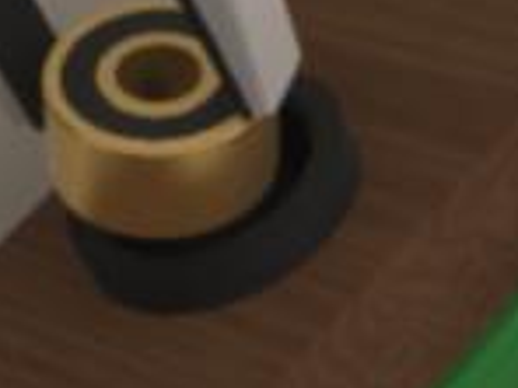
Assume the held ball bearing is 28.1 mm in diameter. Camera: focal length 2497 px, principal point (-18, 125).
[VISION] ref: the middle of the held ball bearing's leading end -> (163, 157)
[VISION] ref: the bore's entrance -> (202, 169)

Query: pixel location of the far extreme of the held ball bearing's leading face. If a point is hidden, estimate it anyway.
(130, 85)
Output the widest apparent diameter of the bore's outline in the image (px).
226
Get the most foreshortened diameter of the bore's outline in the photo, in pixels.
133
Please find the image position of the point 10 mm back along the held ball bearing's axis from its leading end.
(159, 97)
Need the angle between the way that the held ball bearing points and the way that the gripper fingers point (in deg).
22
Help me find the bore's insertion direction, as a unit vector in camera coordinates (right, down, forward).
[0.44, 0.71, 0.54]
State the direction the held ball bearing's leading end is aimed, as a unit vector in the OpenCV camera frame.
[0.09, 0.73, 0.67]
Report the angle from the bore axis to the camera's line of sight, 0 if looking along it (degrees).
54
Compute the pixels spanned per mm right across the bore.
8.0
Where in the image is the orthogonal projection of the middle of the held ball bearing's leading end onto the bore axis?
(178, 127)
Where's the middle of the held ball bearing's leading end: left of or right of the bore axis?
Left
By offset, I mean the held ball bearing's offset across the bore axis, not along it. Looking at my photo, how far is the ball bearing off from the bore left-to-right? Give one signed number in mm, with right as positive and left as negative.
-3.5 mm
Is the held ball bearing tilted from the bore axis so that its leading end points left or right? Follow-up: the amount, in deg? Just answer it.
19° left
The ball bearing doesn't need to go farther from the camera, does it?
Yes, it does.
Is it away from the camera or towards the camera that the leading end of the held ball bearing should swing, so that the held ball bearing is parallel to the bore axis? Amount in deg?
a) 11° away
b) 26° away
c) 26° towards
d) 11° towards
d
